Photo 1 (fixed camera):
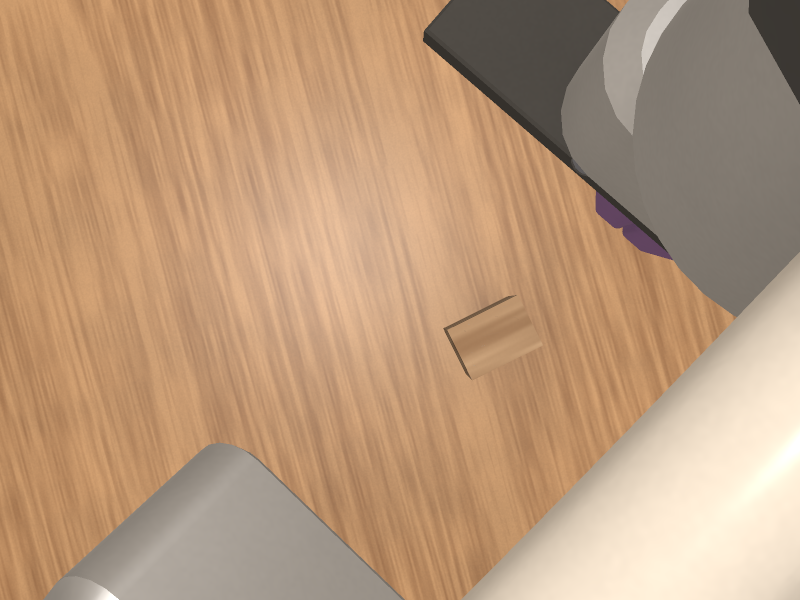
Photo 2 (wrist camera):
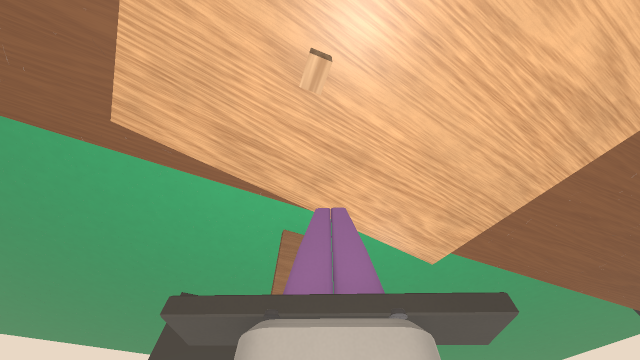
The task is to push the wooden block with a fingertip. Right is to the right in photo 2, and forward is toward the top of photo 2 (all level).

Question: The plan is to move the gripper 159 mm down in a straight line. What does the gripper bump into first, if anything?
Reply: Nothing
